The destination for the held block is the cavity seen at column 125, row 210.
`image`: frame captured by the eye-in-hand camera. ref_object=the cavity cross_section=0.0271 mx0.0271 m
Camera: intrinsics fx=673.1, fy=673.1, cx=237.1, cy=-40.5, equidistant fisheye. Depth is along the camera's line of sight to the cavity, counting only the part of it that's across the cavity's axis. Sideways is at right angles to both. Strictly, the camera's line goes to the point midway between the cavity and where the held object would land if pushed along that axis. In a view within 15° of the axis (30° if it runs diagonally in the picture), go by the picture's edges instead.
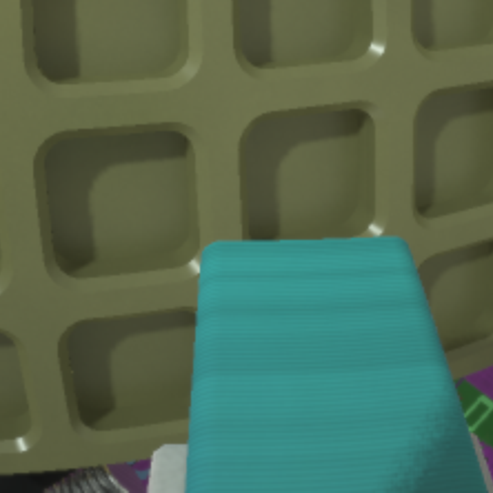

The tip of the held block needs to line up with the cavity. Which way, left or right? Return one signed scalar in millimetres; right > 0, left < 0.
-13.0
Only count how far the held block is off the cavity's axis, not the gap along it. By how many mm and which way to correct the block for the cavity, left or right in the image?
13.0 mm left
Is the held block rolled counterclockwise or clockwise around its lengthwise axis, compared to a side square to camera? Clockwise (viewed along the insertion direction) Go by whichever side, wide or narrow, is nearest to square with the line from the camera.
clockwise
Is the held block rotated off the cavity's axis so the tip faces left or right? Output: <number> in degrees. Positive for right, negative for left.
23
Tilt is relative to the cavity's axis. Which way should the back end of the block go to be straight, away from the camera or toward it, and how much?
Toward the camera, 8 degrees.
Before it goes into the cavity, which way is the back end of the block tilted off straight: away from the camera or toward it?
The back end is tilted 8° away from the camera.
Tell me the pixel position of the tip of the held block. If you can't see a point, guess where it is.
(302, 310)
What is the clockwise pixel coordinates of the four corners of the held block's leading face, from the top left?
(204, 241), (407, 235), (383, 364), (209, 369)
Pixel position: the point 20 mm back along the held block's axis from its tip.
(317, 456)
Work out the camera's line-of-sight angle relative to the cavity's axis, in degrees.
21 degrees
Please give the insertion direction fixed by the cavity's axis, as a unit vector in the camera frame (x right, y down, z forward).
[-0.29, 0.03, 0.96]
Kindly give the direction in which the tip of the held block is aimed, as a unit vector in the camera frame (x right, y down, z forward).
[0.00, -0.27, 0.96]
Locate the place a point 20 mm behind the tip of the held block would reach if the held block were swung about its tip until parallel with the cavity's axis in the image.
(387, 403)
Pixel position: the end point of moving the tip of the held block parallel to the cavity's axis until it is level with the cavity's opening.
(195, 185)
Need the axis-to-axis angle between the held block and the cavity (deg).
24 degrees
